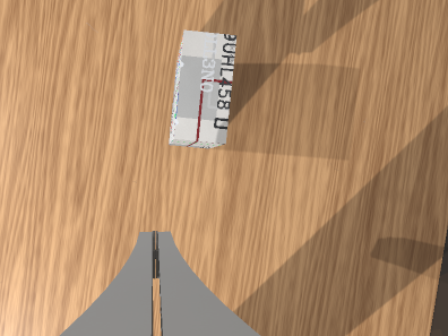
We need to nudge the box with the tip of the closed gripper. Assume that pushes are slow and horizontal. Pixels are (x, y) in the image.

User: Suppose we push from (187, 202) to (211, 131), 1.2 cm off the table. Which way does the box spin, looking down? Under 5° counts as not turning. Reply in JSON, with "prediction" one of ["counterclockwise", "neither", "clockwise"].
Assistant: {"prediction": "counterclockwise"}
